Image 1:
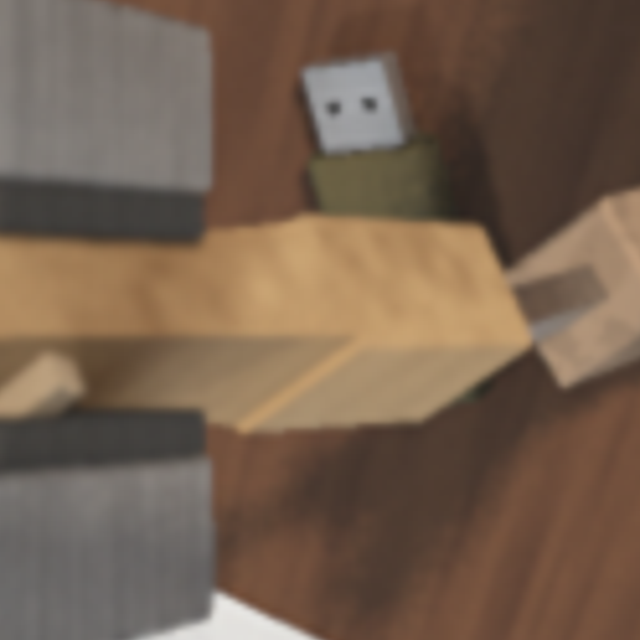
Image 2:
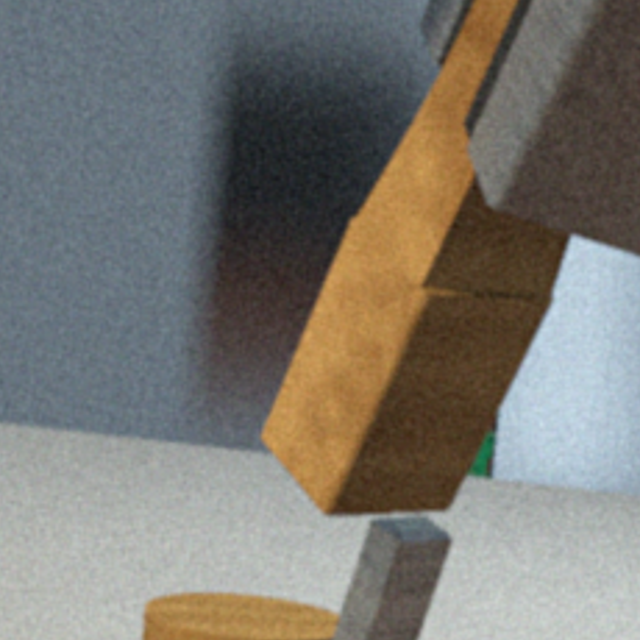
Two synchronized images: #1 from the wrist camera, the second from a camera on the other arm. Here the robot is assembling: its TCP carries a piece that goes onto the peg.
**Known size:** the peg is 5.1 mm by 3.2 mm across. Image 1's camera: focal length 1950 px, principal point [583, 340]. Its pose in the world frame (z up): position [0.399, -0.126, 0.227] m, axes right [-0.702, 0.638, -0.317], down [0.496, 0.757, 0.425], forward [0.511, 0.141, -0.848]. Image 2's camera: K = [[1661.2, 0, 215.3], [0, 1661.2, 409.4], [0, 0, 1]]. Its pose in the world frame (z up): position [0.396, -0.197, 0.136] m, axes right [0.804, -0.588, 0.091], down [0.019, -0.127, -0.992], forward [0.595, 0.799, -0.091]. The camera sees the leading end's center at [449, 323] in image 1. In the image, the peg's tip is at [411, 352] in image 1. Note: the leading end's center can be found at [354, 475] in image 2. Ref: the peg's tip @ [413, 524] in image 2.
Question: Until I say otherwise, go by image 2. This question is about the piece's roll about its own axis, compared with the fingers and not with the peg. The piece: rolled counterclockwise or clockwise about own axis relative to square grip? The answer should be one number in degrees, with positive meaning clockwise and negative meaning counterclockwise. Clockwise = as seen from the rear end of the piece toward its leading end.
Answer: -29
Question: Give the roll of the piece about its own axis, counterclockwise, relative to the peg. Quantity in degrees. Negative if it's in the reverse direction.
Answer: -1
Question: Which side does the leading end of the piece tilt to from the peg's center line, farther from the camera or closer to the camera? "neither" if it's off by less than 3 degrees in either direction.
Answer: Farther
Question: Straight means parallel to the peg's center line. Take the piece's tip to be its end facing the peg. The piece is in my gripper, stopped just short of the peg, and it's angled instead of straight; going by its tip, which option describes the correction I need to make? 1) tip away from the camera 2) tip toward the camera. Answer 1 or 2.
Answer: 2
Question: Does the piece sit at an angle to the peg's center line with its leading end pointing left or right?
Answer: Left
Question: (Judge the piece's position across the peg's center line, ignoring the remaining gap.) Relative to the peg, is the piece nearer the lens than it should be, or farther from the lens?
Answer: Nearer
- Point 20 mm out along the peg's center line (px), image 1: [220, 415]
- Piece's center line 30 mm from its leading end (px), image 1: [98, 325]
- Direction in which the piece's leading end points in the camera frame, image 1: [0.55, -0.01, 0.83]
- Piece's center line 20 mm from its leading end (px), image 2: [474, 214]
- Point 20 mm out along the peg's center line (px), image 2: [504, 253]
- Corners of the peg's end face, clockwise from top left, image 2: [380, 517], [425, 516], [447, 531], [401, 533]
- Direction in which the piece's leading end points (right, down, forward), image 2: [-0.33, 0.82, 0.47]
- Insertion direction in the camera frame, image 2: [-0.26, 0.91, 0.32]
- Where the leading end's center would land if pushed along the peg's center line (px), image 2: [339, 521]
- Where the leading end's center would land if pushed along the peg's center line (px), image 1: [478, 314]
